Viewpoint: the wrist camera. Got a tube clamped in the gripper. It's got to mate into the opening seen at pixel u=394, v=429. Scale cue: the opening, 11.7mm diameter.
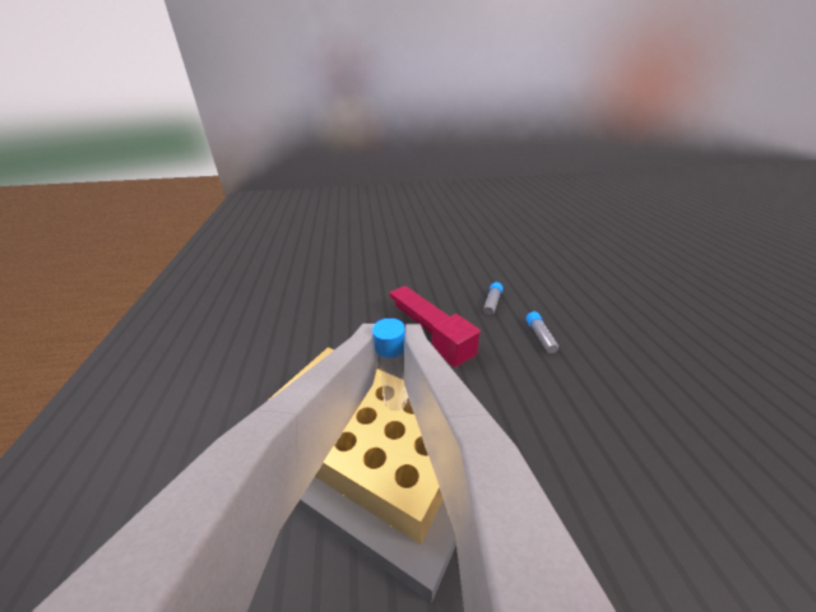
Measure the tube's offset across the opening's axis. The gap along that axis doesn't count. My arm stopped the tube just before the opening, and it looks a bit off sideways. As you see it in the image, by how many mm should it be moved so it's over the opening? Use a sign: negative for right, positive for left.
+1.2 mm
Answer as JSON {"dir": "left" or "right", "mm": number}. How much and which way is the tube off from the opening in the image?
{"dir": "right", "mm": 1.2}
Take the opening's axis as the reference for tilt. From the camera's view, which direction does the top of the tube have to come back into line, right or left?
Right
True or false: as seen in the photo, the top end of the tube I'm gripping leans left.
True
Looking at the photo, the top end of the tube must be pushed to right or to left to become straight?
right
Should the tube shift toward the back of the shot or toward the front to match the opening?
Toward the back
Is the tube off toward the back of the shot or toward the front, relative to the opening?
Toward the front
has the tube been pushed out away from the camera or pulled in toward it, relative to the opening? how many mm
pulled in toward the camera, 12.7 mm
